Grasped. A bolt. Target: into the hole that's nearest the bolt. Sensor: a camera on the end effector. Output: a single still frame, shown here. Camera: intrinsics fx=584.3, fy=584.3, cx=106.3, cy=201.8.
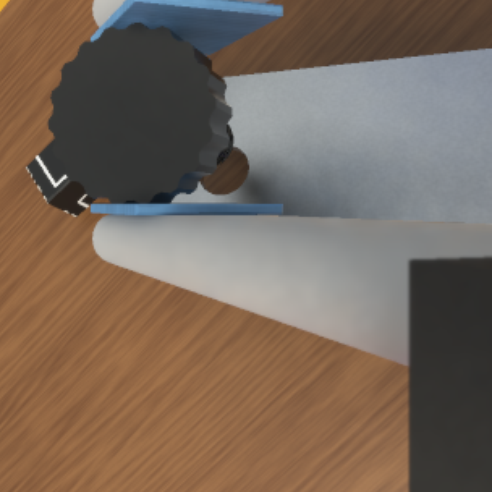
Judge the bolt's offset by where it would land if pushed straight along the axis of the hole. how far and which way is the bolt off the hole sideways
1.6 mm right

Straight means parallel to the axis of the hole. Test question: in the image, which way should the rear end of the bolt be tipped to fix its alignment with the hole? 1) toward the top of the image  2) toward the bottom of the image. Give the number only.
1

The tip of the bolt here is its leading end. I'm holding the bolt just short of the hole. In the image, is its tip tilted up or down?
Up

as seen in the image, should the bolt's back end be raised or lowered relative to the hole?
it should be raised.

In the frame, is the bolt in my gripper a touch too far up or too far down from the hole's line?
up

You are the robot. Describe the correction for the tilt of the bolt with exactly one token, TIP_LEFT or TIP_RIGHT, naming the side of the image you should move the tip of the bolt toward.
TIP_RIGHT

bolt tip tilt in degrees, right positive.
-3

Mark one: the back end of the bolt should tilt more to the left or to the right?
left
